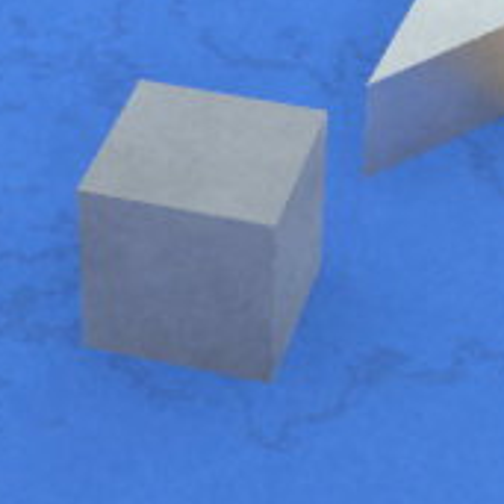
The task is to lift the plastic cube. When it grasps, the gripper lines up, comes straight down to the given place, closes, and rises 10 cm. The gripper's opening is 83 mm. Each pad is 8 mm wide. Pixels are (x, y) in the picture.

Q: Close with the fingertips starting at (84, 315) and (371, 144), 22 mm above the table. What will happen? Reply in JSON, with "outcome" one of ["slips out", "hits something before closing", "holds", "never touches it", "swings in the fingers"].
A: {"outcome": "holds"}
